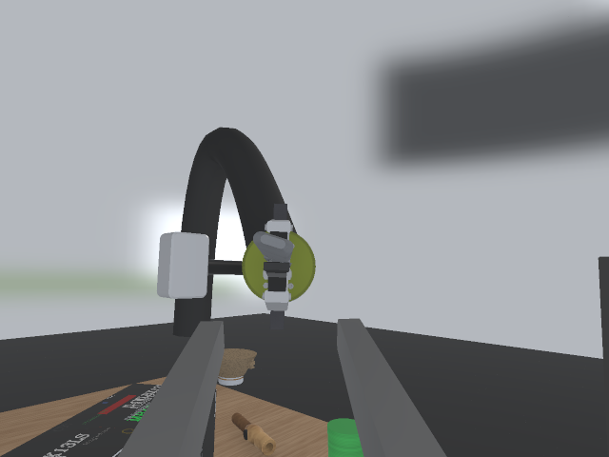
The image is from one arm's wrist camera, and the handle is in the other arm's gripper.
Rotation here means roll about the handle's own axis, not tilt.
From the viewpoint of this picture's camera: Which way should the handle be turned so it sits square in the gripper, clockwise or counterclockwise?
Counterclockwise
